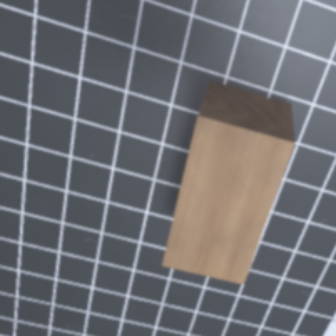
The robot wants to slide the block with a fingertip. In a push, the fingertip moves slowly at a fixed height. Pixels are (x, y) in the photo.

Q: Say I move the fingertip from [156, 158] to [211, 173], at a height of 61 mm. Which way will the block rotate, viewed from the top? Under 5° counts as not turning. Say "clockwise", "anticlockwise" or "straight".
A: clockwise
